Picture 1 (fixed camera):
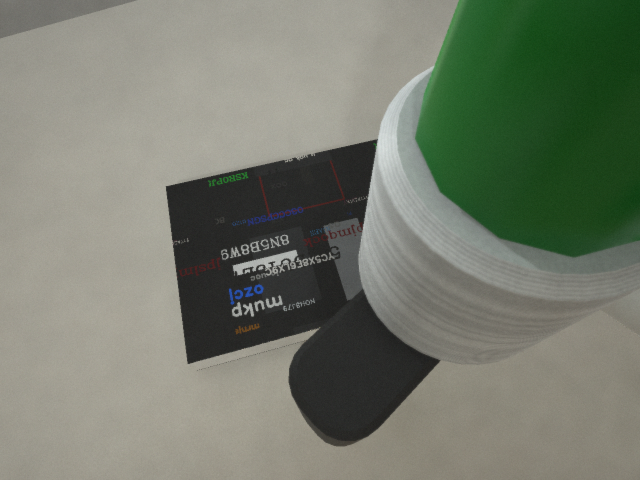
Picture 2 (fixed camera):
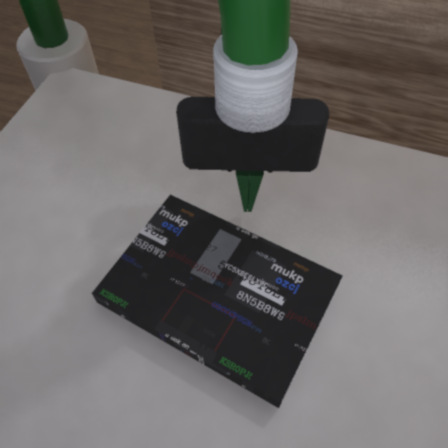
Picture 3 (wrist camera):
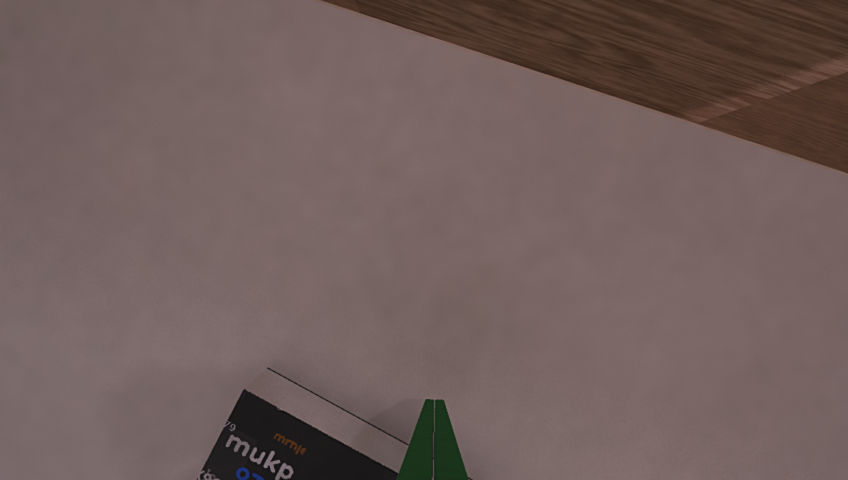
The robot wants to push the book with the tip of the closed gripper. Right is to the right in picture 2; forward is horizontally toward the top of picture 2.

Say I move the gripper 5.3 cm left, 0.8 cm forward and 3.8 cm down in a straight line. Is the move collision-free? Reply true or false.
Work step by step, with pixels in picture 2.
Path of the gripper's tip: [247, 207] to [195, 223]
Height above the table: 1.3 cm to -2.4 cm
After 2.4 cm, a finger hits the table at [230, 209].
Answer: false
